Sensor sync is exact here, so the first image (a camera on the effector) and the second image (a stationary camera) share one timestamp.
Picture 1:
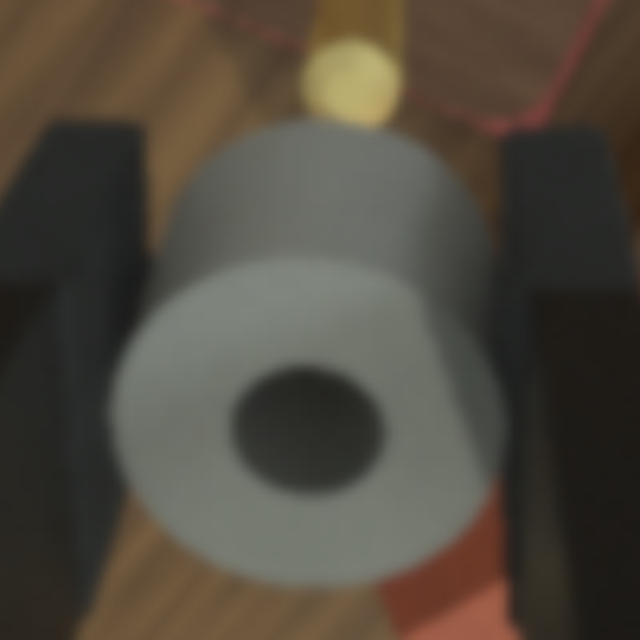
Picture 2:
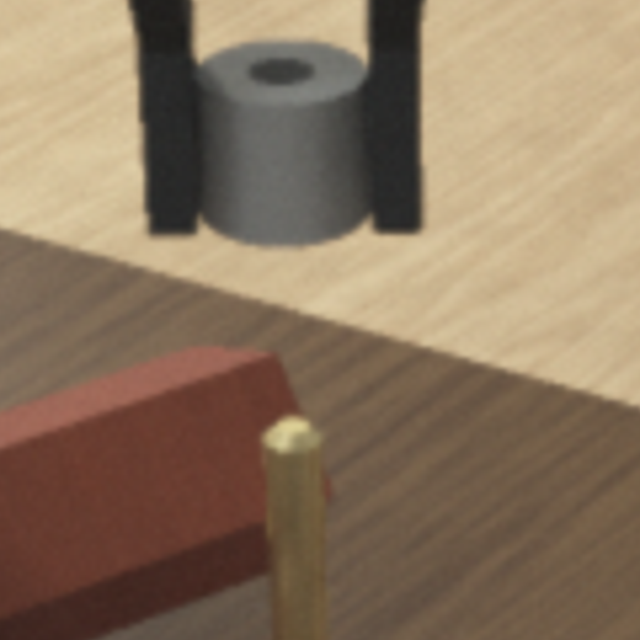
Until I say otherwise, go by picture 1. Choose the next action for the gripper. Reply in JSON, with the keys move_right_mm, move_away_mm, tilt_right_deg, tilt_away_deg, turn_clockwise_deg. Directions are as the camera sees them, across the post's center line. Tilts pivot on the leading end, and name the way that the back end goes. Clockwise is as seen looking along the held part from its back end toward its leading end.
{"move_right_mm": 0.0, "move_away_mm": 0.0, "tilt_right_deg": 0, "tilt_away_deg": 0, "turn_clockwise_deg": 0}
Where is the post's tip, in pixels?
[349, 95]
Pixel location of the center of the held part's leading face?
[327, 272]
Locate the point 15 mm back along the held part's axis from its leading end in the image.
[313, 387]
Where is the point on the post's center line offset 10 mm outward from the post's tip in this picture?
[343, 143]
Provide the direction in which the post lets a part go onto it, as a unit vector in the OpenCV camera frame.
[0.01, -0.29, 0.96]
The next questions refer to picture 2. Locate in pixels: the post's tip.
[292, 426]
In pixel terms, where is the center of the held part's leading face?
[285, 213]
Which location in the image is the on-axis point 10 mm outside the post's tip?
[290, 360]
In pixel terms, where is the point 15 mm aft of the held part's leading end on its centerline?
[282, 108]
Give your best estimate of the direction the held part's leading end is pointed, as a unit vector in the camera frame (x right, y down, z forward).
[-0.01, 0.83, 0.55]
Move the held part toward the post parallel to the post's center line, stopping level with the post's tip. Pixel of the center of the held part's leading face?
[292, 426]
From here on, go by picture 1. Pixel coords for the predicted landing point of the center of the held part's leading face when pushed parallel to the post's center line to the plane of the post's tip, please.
[349, 95]
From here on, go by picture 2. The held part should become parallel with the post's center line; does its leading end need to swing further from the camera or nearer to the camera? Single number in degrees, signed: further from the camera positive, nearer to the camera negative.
0
